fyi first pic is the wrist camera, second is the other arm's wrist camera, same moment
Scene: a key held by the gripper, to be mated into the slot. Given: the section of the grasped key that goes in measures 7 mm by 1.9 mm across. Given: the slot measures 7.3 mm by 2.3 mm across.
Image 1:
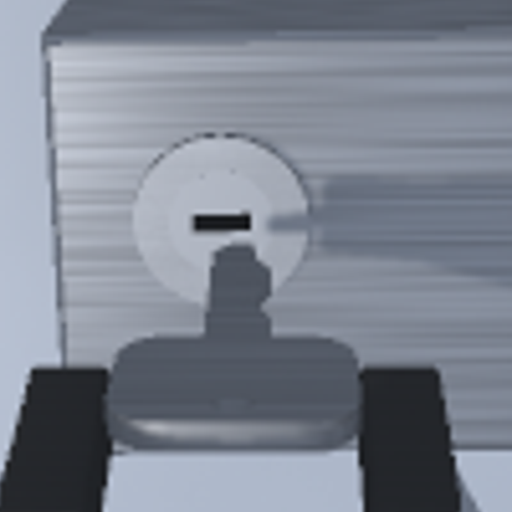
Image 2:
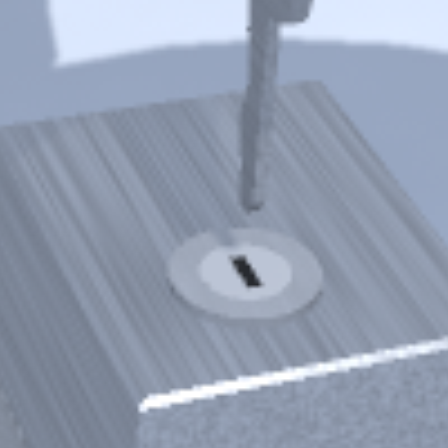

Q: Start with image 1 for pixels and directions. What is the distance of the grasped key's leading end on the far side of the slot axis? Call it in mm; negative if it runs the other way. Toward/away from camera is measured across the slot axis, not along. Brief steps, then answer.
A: Image 1: tip at [243, 251], slot at [221, 222]
Image 2: tip at [248, 207], slot at [245, 271]
Let g be the gap along the axis, d the offset away from image 1's camera, and s the offset to the right in image 1
s ≈ 3.0 mm
In image 1 it looks 3.0 mm out along the axis: 0.28 g + 0.96 d - 0.02 s = 3.0
In image 2 it looks 8.9 mm out along the axis: 0.81 g + 0.18 d + 0.55 s = 8.9
Solving: g = 8.8 mm, d = 0.6 mm
=> +0.6
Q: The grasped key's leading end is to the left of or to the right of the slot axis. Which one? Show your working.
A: Tip at [243, 251], slot at [221, 222]
Gap along the axis ≈ 8.8 mm
Pushed straight in, it lands at [244, 230]
Its miss has a component of 24.0 px to the right
Scale that way ≈ 8.12 px/mm
Offset = 24.0 / 8.12 = 3.0 mm
=> Right
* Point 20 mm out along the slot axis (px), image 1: [216, 272]
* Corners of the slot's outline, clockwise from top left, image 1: [191, 214], [250, 213], [251, 231], [191, 232]
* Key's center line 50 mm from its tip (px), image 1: [233, 409]
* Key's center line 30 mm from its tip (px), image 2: [264, 20]
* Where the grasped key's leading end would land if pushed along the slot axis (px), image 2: [244, 259]
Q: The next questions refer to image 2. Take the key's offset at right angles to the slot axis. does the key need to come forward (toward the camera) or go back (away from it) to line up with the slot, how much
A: forward, 3.0 mm
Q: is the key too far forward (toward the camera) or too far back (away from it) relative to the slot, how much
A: too far back, 3.0 mm
